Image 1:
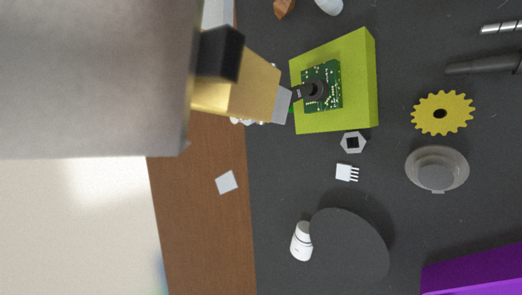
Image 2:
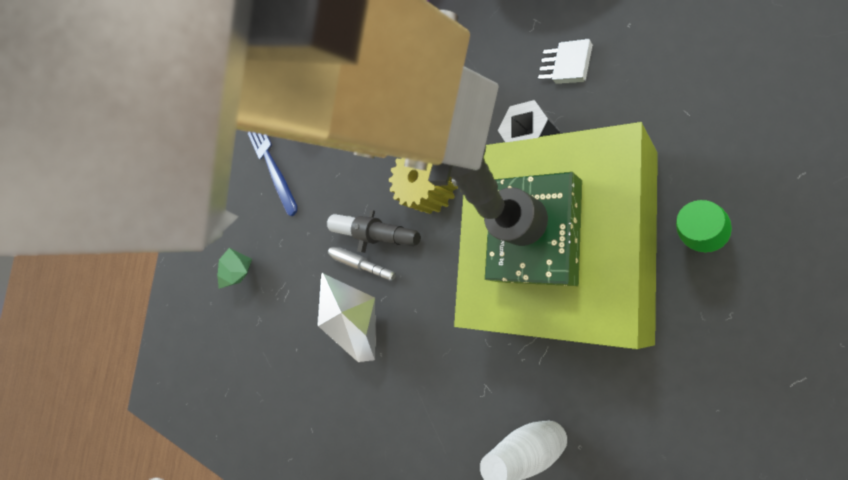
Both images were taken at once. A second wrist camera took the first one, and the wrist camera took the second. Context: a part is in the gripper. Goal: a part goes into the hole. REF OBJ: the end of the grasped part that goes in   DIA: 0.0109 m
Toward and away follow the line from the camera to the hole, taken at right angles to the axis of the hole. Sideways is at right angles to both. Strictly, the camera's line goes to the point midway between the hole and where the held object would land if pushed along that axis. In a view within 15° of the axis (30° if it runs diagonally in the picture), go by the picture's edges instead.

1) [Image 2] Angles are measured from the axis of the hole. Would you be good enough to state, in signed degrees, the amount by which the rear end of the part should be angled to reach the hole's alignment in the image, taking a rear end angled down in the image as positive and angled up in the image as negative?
+19°

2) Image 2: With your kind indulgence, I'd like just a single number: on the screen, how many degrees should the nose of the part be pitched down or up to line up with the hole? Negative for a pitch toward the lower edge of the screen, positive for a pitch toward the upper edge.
+19°

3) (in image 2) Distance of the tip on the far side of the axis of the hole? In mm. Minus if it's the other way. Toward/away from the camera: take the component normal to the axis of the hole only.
1.6
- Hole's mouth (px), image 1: x=312, y=89
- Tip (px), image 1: x=308, y=87
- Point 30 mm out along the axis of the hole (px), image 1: x=295, y=86
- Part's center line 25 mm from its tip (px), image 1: x=292, y=95
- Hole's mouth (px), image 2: x=507, y=213
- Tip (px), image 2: x=492, y=209
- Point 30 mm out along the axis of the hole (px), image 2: x=471, y=196
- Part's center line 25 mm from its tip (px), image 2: x=471, y=174
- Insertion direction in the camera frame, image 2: [0.58, 0.15, 0.80]
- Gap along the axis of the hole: 9.6 mm
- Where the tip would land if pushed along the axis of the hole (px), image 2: x=503, y=214
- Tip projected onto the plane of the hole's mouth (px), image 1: x=313, y=88
